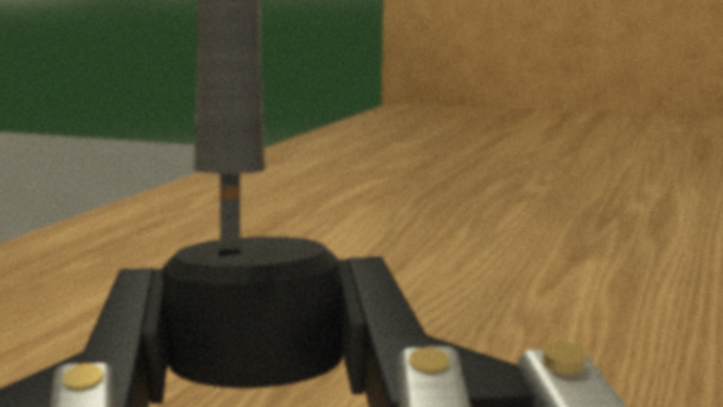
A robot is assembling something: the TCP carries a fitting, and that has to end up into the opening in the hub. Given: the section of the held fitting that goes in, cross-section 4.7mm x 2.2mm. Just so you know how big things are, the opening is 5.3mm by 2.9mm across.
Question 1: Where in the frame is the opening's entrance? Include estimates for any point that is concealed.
(229, 251)
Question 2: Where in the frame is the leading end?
(230, 245)
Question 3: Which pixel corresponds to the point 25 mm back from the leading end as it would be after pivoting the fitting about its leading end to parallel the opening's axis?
(217, 15)
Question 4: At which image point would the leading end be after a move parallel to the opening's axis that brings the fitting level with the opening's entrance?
(232, 293)
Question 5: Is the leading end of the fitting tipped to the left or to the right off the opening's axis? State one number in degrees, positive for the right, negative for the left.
-3
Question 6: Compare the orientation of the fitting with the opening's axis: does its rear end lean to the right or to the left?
Right
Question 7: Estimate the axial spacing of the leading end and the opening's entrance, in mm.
5 mm
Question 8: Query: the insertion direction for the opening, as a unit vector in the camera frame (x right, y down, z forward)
[0.05, 0.98, 0.18]
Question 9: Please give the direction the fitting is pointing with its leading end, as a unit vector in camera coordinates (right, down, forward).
[0.00, 0.98, 0.17]
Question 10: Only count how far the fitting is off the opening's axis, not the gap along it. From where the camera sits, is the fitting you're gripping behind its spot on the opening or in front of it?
In front
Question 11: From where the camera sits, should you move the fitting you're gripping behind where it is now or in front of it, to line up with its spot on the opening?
Behind
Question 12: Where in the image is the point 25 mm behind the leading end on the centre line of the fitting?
(228, 15)
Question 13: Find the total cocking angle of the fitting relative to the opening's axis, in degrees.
3°
